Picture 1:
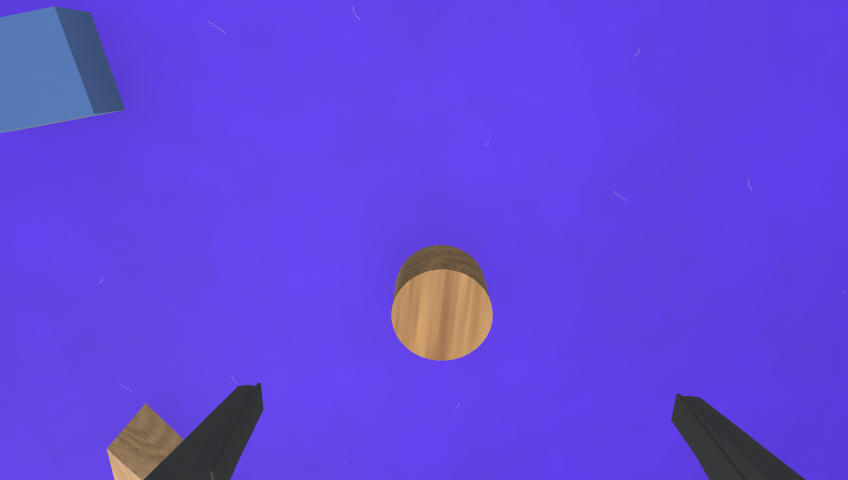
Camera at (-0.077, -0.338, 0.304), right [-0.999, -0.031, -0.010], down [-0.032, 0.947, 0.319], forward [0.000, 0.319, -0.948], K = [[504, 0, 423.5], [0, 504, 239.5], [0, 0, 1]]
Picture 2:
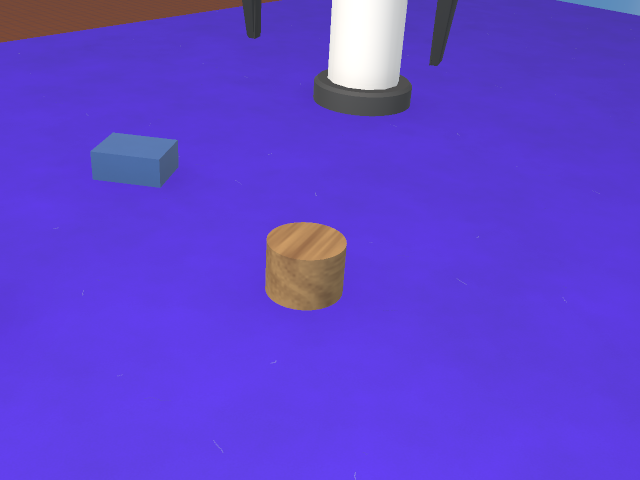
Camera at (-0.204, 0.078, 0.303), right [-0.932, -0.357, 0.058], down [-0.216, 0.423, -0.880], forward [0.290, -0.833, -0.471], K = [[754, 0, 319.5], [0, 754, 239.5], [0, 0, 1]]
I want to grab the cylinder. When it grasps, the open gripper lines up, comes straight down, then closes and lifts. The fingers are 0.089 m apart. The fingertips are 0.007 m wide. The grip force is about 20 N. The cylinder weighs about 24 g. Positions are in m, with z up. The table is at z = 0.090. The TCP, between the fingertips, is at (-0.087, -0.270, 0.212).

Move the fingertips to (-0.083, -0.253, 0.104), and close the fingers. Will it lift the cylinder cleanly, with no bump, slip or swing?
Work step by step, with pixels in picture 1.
Open fingertips: (335, 276) and (541, 281)
Their height above the table: 0.014 m
Way in: clear.
The fingers overlap it by 0.016 m from their tips.
Width at the pads: 0.038 m
Once gripped, the pads press on it about 15° from head-on.
Weight: about 24 g
Center of mass: (441, 300), 0.010 m horizontally from the middle of where it's gripped
The pads can hold that.
Answer: Yes.
